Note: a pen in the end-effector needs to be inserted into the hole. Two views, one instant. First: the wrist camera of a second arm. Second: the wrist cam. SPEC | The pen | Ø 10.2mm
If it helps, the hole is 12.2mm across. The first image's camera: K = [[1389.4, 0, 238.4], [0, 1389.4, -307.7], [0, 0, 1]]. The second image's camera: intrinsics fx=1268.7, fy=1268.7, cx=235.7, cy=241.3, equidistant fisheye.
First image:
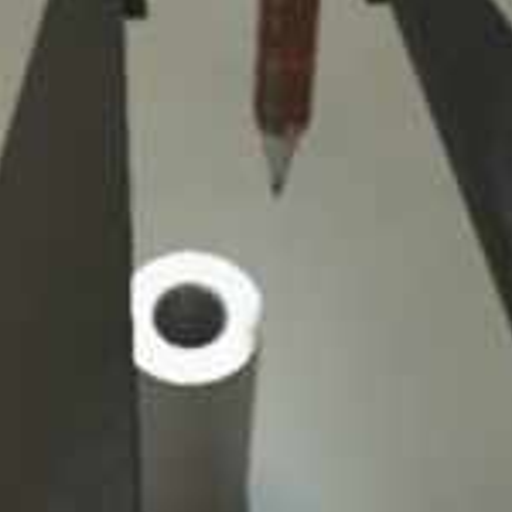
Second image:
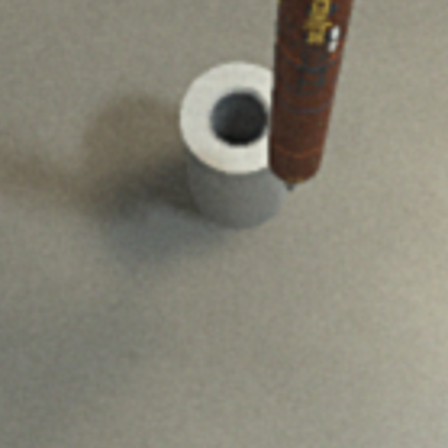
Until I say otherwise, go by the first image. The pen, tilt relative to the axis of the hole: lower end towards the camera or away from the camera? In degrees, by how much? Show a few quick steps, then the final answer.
Lower end at [276, 195]
30 mm back along its center line: [284, 69]
If it were straight, that would be at [287, 69]
The difference has a component of 0.1 px towards the camera
At about 4.28 px/mm, that's 0.1 / 4.28 = 0.0 mm
Its back end leans asin(0.0 / 30) = 0° that way
Answer: 0°

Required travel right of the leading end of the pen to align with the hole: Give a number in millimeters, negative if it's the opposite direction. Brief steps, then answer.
Lower end at [276, 195], hole at [190, 315]
Gap along the axis ≈ 11.4 mm
Pushed straight in, it lands at [272, 239]
Its miss has a component of 77.3 px right
Scale that way ≈ 5.67 px/mm
Offset = 77.3 / 5.67 = 13.6 mm
Answer: -13.6

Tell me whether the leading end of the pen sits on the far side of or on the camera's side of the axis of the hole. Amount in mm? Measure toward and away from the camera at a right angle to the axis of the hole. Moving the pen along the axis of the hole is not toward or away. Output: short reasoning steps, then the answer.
The first image: lower end at [276, 195], hole at [190, 315]
The second image: lower end at [289, 188], hole at [238, 117]
Let g be the gap along the axis, d the offset away from the first image's camera, and s the offset to the right in the first image
s ≈ 13.6 mm
In the first image it looks 19.9 mm out along the axis: 0.6 g + 0.8 d - 0.03 s = 19.9
In the second image it looks 10.0 mm across the axis (right is positive): 0.92 d - 0.4 s = 10.0
Solving: g = 11.5 mm, d = 16.8 mm
Answer: Far side, 16.8 mm
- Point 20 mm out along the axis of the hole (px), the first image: [193, 234]
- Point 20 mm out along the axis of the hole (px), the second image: [238, 83]
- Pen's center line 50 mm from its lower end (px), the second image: [302, 97]
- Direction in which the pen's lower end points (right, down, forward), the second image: [0.00, 0.25, 0.97]
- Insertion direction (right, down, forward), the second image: [0.01, 0.24, 0.97]
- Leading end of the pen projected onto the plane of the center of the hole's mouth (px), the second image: [287, 204]
